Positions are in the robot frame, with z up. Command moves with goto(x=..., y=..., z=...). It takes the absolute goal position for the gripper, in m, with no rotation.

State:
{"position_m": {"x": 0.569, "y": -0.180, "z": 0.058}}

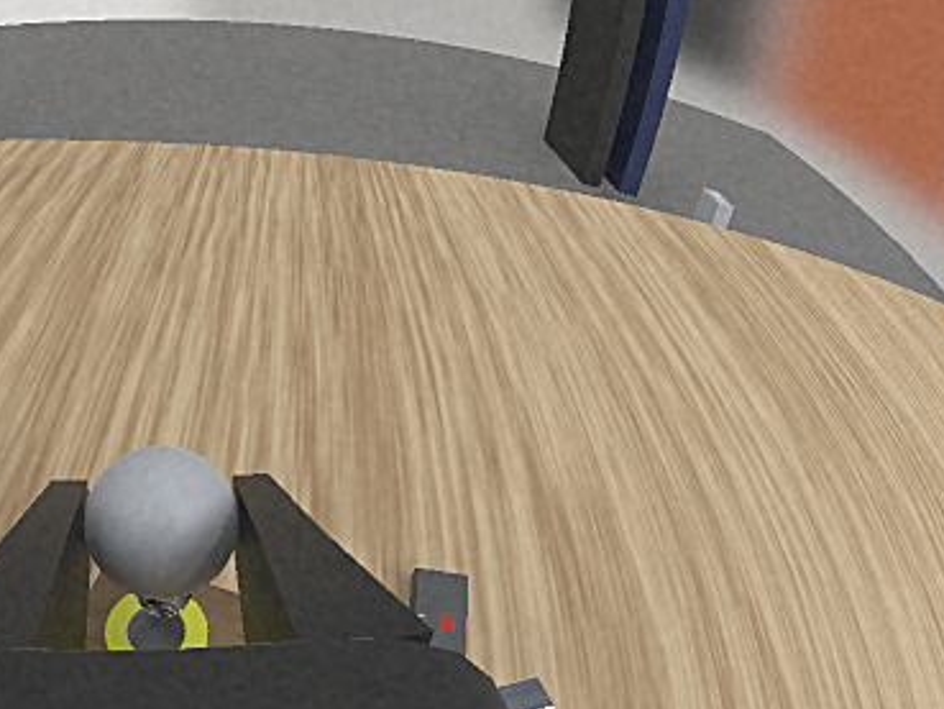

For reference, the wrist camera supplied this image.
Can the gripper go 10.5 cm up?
goto(x=0.569, y=-0.180, z=0.163)
